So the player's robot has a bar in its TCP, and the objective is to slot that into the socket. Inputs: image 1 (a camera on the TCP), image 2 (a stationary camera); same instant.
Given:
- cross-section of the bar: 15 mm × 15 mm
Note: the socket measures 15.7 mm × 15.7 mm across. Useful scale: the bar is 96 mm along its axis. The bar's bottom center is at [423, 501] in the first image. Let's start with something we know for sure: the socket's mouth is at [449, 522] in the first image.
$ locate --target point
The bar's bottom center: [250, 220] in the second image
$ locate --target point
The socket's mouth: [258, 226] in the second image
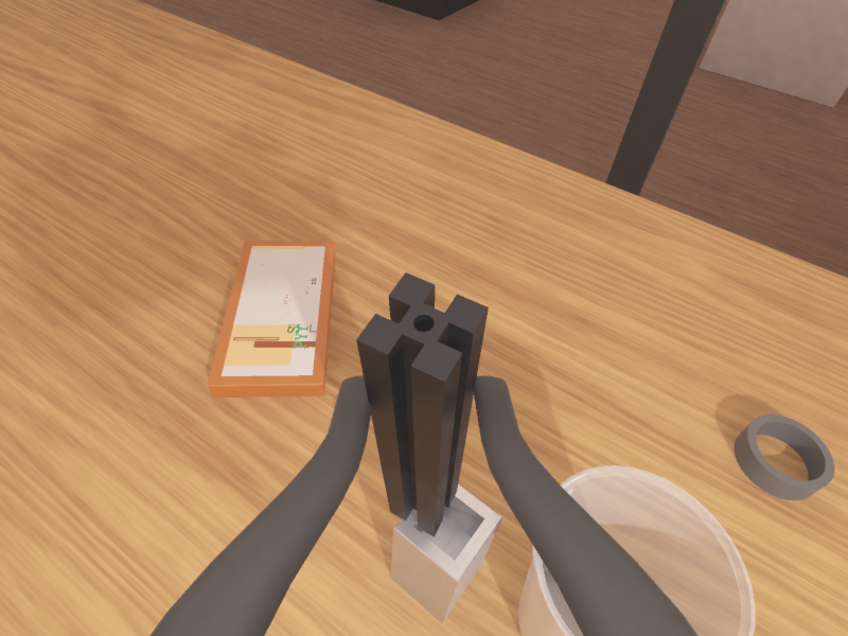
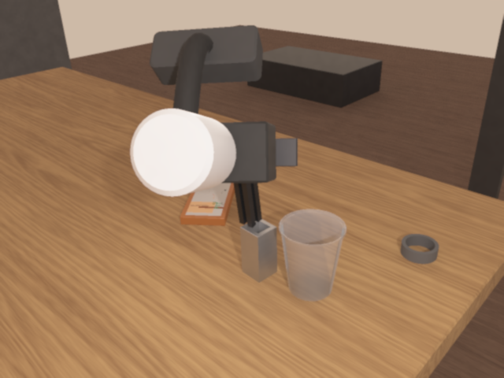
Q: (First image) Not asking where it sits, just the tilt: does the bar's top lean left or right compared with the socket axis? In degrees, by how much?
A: Left, 2°

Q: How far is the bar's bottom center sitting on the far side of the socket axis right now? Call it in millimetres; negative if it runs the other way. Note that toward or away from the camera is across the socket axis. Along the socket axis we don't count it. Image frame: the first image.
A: 3.2

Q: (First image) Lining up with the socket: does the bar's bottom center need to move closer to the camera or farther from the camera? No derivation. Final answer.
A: Closer

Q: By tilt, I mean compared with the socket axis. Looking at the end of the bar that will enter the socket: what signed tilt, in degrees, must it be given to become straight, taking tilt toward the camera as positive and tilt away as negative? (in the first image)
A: 7°

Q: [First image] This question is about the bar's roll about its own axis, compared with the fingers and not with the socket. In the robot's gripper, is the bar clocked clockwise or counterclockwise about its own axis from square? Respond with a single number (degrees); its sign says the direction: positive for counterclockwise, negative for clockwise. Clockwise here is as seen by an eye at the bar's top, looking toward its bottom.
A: -29

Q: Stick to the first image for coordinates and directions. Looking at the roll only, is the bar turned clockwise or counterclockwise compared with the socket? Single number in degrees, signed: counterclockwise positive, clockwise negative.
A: 10
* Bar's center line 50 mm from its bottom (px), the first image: [423, 438]
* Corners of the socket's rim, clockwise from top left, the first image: [443, 487], [484, 518], [454, 560], [412, 525]
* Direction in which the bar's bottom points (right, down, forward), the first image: [0.00, 0.57, 0.82]
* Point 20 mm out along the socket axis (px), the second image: [258, 208]
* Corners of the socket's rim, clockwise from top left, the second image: [246, 226], [258, 220], [270, 226], [258, 233]
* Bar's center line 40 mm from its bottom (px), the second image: [245, 185]
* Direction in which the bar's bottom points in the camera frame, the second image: [0.11, 0.83, 0.55]
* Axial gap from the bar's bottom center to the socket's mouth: 2.6 mm
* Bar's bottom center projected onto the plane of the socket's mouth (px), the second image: [250, 223]
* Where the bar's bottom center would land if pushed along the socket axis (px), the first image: [423, 505]
